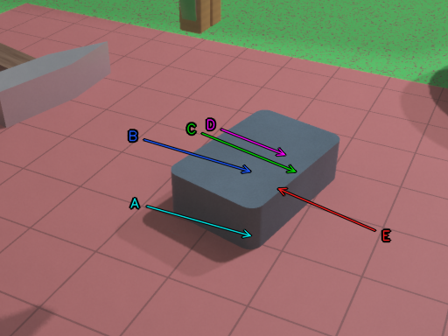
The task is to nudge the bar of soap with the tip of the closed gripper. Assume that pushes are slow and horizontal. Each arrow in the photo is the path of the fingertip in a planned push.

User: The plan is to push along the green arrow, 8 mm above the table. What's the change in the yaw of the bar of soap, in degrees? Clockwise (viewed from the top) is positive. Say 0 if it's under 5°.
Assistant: 35
